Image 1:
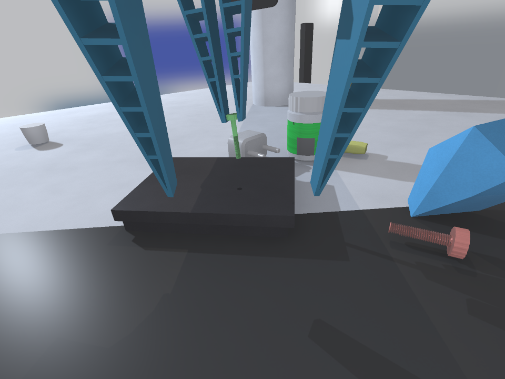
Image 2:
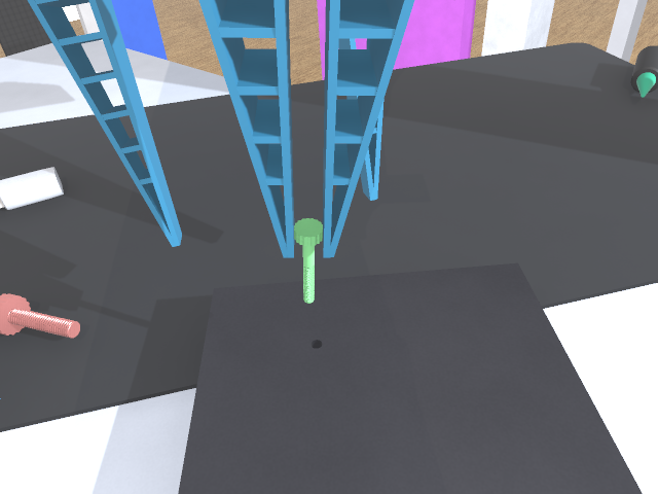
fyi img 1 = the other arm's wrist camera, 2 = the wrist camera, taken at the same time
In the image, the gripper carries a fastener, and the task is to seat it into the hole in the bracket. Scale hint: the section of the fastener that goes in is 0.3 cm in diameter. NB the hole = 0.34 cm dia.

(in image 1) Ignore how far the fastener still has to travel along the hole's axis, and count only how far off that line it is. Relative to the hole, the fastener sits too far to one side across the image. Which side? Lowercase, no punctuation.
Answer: right

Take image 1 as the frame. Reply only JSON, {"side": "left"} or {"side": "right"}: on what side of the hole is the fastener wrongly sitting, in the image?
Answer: {"side": "right"}

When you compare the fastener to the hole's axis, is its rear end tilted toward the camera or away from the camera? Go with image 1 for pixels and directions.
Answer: away

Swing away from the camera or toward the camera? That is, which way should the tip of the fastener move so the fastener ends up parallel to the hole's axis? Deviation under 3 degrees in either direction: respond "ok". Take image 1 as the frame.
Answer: away

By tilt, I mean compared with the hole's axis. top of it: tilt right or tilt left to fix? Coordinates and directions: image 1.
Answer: right

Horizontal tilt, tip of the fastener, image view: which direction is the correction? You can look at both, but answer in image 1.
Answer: Left

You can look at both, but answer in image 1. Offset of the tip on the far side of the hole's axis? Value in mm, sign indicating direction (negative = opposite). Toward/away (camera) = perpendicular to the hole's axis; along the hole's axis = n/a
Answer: 1.3
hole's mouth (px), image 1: [239, 188]
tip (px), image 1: [238, 158]
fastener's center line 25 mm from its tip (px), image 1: [232, 115]
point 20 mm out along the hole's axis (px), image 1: [237, 159]
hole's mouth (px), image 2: [316, 344]
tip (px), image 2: [309, 299]
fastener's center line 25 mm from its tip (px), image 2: [308, 230]
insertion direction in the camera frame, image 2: [0.07, 0.78, 0.62]
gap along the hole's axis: 20.3 mm
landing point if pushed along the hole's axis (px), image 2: [314, 348]
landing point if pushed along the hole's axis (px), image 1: [241, 187]

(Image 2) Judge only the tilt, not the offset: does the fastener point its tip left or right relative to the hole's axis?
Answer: left

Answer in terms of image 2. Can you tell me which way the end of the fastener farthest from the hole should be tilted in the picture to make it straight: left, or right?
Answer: Left
